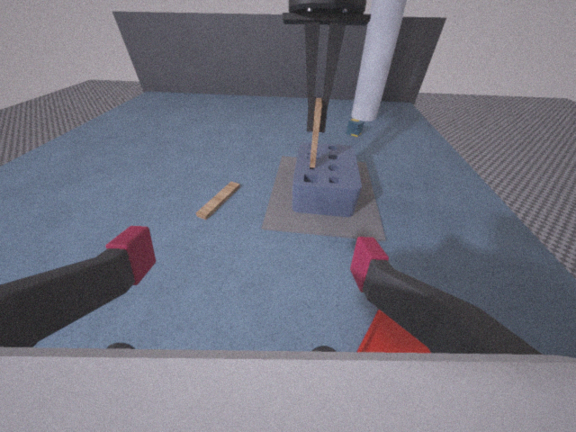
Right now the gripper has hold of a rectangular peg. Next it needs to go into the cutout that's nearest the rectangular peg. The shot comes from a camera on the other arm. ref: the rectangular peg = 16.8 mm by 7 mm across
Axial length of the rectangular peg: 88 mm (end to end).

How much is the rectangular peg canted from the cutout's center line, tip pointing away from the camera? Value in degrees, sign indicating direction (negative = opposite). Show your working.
If it were straight, the rectangular peg would be seen about 60° from end-on
It's seen about 58° from end-on
Its tail end leans 60 - 58 = 2° closer to the camera, so its tip points farther from the camera
=> 2
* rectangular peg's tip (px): (312,164)
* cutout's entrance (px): (312,166)
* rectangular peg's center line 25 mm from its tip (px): (314,149)
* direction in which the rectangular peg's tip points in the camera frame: [-0.01, 0.71, 0.70]
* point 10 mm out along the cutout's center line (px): (312,160)
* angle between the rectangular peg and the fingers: 15°
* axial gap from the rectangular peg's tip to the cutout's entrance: 1.3 mm
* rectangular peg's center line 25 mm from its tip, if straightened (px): (313,148)
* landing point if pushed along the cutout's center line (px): (312,165)
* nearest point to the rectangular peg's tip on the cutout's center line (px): (312,165)
